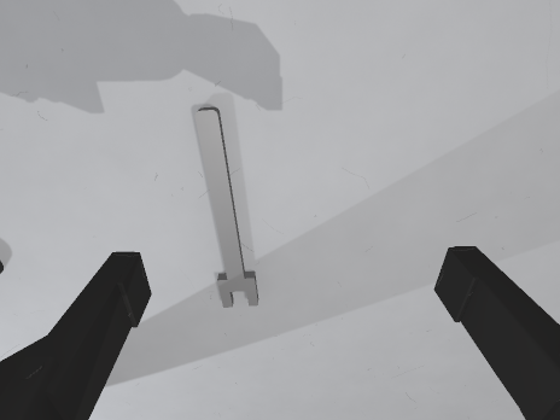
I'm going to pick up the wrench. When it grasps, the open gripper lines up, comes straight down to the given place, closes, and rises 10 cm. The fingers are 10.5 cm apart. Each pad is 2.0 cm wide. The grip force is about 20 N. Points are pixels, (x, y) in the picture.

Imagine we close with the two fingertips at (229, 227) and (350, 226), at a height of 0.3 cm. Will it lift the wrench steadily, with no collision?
No.
